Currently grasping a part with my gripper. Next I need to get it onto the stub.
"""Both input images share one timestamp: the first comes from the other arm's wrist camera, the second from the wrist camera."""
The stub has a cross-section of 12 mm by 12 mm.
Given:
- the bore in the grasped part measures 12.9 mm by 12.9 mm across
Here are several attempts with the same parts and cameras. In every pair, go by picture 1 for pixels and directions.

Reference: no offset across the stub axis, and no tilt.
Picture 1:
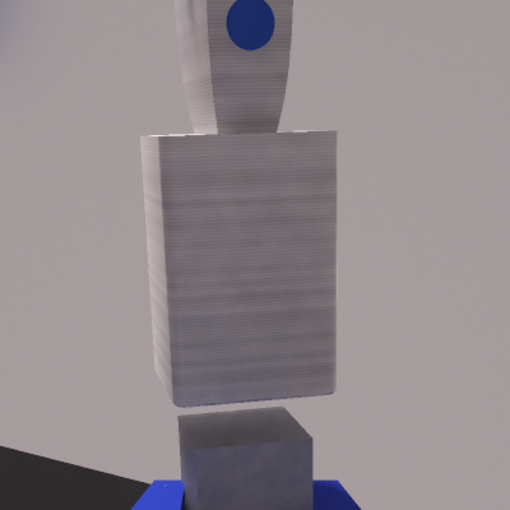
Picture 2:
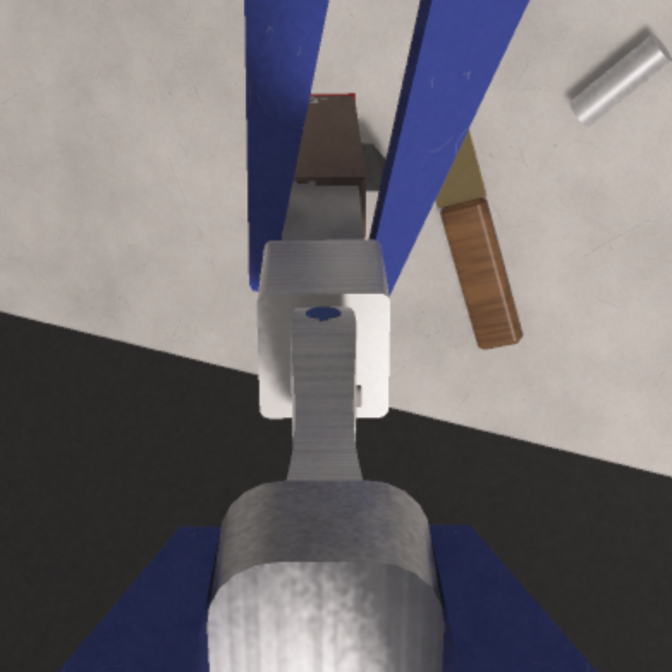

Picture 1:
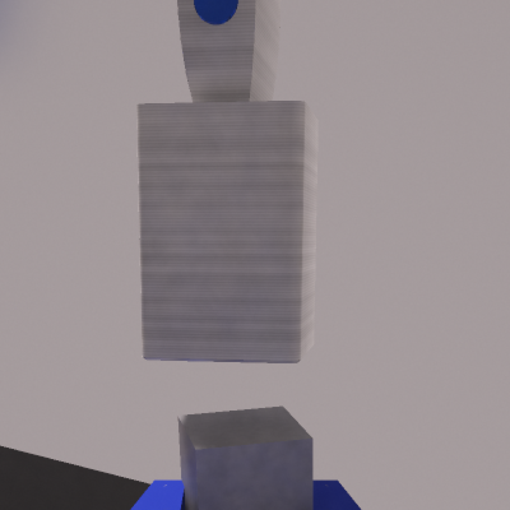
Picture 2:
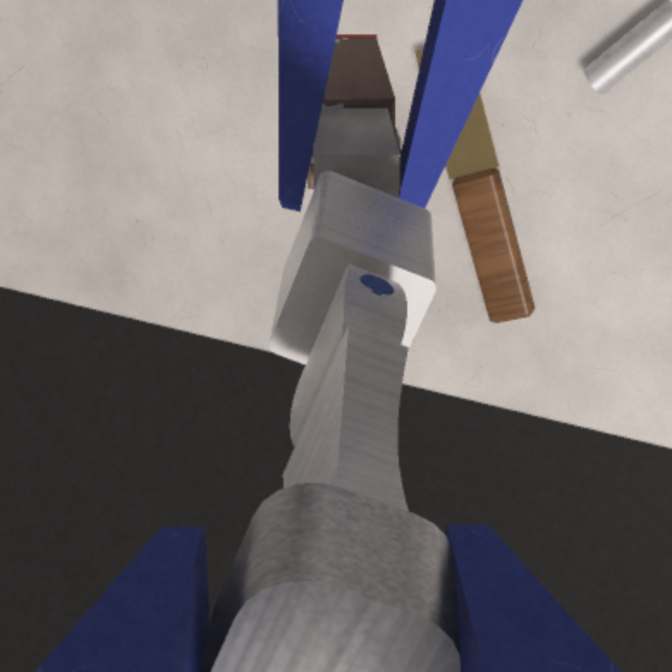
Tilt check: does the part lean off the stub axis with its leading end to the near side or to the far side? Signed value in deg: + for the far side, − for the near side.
-6

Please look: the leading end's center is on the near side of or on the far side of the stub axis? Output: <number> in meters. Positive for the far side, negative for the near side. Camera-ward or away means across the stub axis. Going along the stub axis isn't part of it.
+0.0044

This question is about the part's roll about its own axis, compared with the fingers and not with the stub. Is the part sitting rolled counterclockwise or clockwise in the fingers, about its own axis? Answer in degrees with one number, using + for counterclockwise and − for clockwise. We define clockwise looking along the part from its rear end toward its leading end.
-21

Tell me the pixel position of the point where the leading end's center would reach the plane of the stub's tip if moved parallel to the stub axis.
(234, 414)

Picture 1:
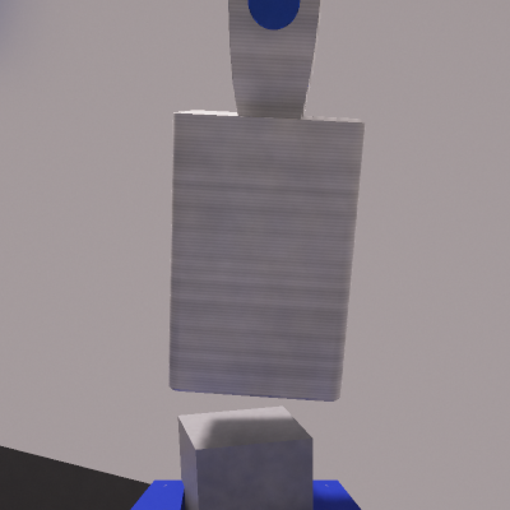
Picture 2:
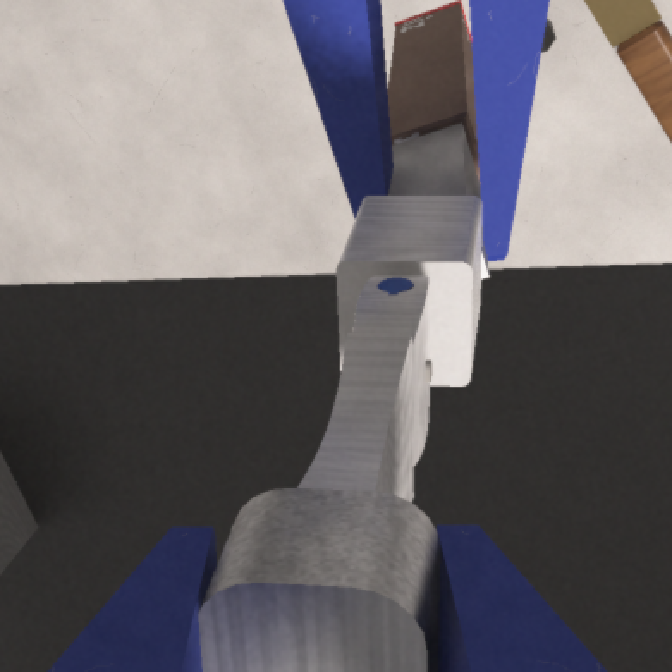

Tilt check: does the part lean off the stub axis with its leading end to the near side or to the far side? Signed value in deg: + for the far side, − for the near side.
+2

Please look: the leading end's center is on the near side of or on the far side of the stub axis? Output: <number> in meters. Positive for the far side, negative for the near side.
-0.0026

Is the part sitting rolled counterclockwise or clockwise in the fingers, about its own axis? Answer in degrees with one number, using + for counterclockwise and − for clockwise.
+2

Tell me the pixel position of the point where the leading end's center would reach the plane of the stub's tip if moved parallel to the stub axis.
(260, 433)
